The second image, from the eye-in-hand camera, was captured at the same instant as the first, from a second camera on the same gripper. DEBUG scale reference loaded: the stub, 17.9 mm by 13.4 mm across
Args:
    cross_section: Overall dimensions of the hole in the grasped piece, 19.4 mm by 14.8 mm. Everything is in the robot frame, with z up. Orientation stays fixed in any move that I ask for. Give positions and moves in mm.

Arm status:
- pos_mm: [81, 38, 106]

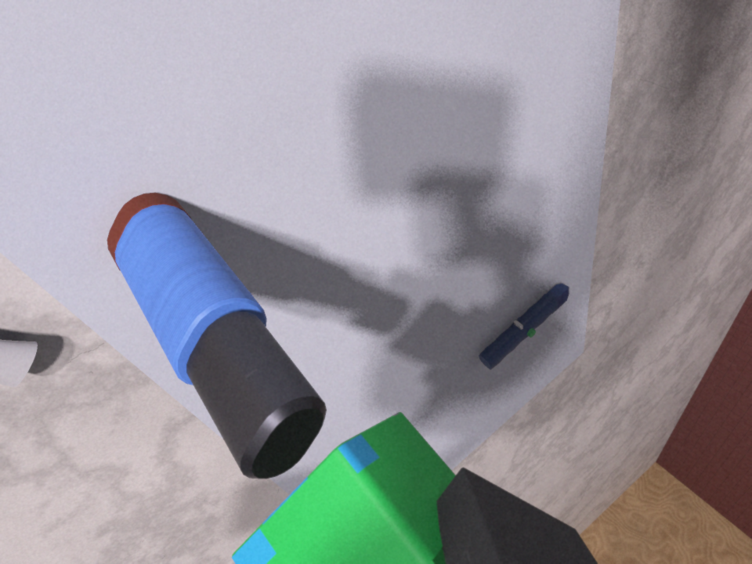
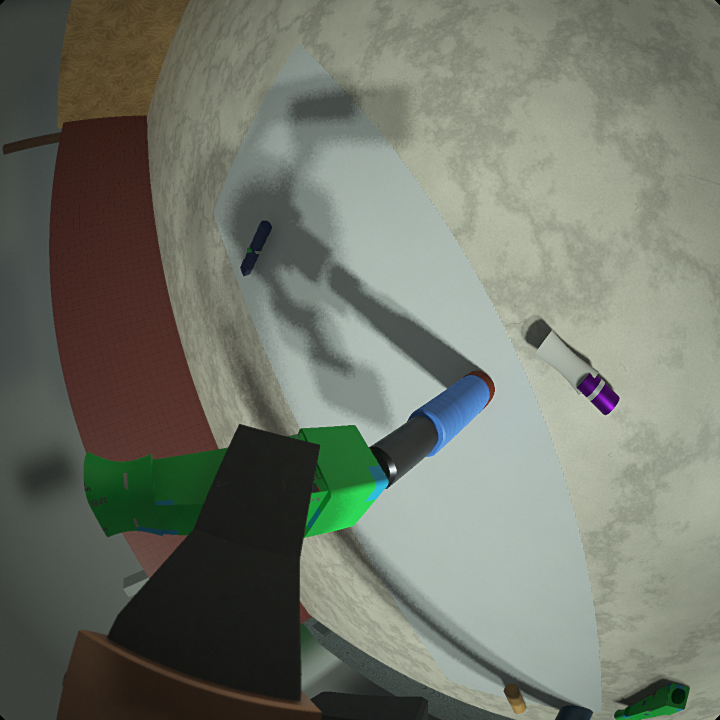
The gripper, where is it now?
[81, 38, 106]
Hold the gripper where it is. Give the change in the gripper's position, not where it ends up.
[0, 0, 0]
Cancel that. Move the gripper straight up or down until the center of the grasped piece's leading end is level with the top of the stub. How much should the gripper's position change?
[0, 0, -8]
